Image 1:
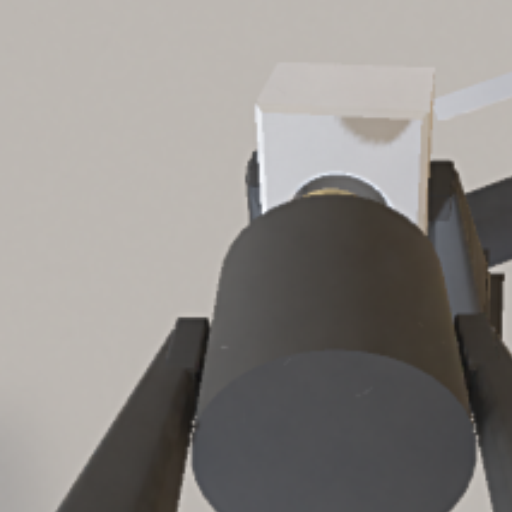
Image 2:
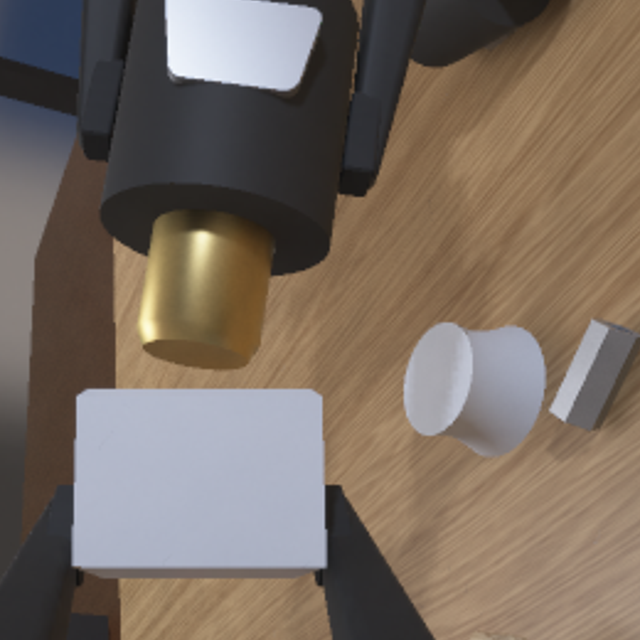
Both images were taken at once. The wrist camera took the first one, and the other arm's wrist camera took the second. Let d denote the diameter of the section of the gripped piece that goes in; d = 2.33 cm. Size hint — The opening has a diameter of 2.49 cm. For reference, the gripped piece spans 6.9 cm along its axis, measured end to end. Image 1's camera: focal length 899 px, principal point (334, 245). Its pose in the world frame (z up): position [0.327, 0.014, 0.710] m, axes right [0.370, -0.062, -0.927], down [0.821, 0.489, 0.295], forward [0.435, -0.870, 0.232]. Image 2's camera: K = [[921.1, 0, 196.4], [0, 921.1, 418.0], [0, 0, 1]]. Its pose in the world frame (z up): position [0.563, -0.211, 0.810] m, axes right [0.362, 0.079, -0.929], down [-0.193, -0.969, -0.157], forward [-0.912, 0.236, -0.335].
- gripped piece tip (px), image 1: (330, 228)
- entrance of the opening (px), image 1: (339, 223)
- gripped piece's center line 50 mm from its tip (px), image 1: (332, 380)
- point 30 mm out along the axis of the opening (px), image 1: (320, 295)
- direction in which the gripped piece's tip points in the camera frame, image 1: [-0.01, -0.54, 0.84]
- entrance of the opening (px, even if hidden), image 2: (197, 411)
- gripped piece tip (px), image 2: (195, 355)
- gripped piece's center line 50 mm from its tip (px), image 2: (233, 109)
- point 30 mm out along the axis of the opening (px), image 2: (197, 252)
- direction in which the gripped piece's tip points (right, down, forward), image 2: [-0.15, 0.97, -0.18]
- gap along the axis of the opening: 11.9 mm
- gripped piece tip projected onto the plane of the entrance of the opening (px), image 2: (195, 418)
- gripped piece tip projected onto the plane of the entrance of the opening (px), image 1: (338, 202)

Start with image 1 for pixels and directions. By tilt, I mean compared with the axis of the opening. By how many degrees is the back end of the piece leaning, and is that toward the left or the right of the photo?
9°, toward the right.

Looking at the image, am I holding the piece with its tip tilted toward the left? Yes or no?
Yes

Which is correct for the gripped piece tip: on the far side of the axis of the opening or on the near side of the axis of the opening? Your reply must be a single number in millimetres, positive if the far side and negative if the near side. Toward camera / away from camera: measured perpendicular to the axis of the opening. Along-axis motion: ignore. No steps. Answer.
-5.3

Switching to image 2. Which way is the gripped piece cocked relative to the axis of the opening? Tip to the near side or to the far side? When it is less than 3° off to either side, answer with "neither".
neither

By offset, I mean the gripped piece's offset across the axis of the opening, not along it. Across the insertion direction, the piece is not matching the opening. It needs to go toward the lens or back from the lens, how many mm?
Toward the lens, 5.5 mm.

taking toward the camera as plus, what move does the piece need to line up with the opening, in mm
+5.5 mm
